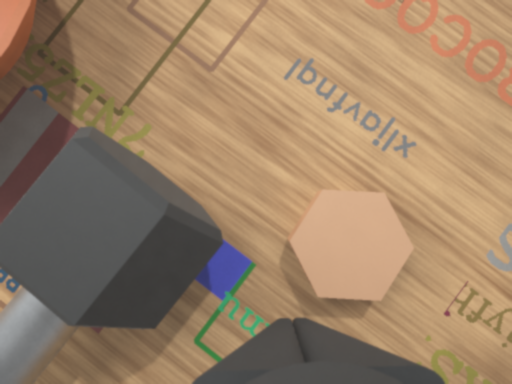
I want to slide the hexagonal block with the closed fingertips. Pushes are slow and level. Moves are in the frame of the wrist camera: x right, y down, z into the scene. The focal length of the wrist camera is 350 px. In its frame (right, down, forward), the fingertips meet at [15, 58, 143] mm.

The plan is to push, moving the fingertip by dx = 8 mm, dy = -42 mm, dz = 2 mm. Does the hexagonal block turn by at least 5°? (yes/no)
yes

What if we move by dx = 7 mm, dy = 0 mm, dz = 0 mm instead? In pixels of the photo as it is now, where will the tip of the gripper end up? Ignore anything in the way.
[310, 335]
